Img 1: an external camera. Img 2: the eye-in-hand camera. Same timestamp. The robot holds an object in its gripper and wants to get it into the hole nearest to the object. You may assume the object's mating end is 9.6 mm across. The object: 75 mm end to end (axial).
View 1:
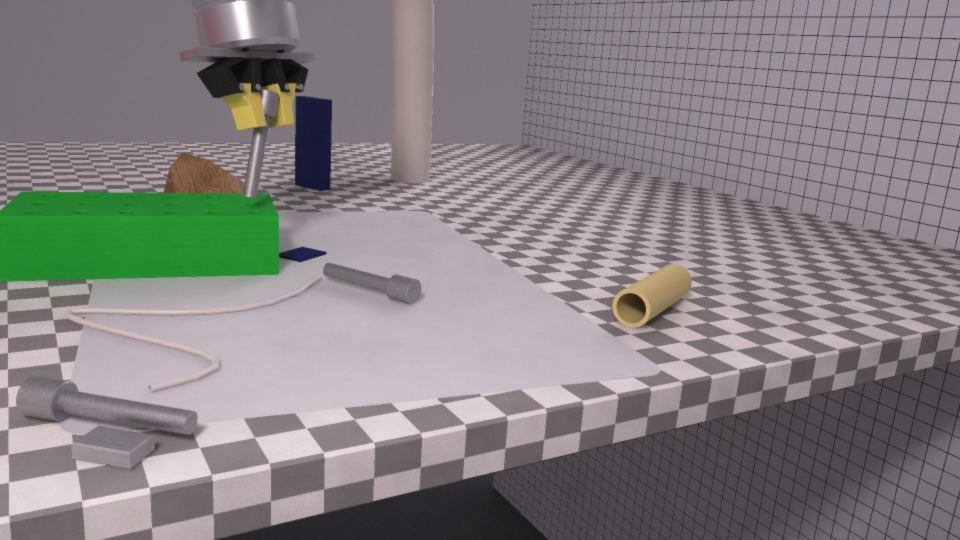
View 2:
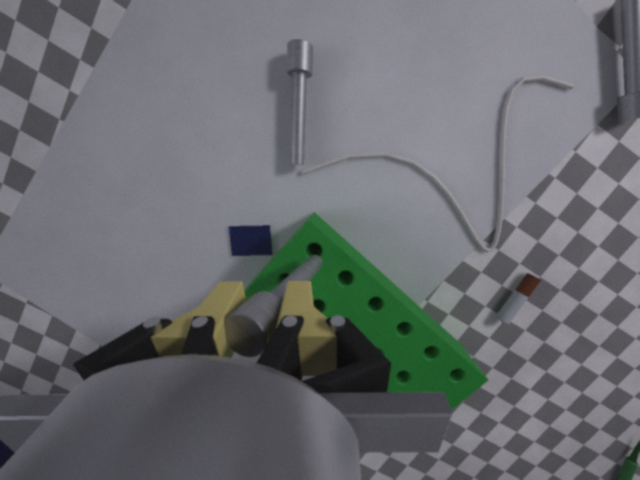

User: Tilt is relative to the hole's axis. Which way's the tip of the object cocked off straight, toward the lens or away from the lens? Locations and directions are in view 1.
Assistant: Toward
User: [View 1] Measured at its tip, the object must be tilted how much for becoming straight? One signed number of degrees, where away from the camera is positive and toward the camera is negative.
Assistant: +12°
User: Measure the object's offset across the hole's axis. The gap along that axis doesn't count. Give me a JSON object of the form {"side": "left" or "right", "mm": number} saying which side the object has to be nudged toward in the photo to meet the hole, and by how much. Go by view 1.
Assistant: {"side": "right", "mm": 4}
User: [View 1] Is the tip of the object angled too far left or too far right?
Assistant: Too far left
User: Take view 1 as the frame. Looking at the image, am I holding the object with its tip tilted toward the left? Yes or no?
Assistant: Yes
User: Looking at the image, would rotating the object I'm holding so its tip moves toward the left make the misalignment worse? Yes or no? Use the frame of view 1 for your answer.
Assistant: Yes
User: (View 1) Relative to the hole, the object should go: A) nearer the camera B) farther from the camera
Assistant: A
